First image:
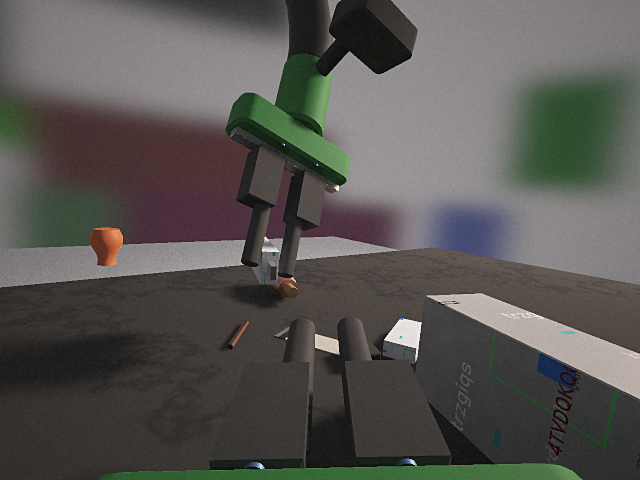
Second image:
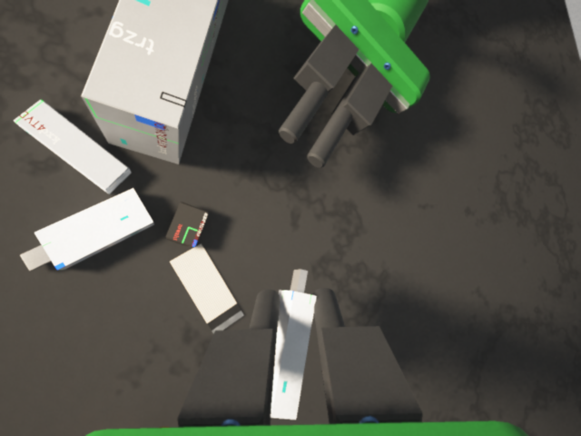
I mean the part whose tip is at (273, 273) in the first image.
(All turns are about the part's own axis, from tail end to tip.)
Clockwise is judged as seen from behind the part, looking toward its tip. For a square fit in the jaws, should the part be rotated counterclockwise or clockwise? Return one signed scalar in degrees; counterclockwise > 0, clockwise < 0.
22

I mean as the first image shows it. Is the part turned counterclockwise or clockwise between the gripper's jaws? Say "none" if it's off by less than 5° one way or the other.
counterclockwise

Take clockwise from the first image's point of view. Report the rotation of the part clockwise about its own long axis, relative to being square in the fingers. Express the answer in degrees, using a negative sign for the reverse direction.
-22

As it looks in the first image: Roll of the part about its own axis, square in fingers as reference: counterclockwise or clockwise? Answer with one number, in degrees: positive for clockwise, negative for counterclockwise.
-22
